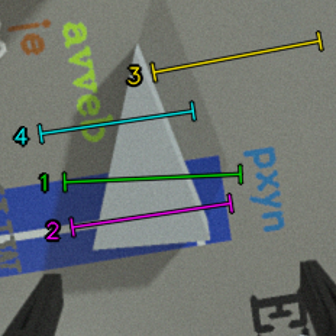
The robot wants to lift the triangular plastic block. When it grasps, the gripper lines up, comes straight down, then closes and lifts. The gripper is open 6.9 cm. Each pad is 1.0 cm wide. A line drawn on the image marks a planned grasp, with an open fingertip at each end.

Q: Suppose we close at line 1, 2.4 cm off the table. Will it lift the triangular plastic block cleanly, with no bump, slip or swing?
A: No
